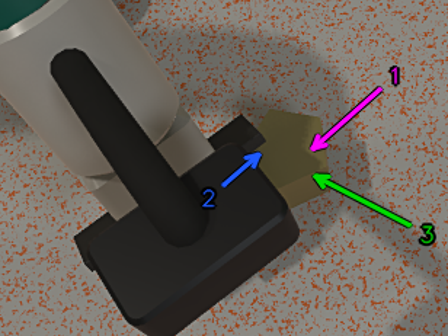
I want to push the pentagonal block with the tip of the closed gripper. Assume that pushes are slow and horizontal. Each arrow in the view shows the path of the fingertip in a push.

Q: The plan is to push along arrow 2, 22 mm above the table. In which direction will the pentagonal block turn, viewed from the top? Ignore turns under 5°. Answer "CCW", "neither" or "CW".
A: CW
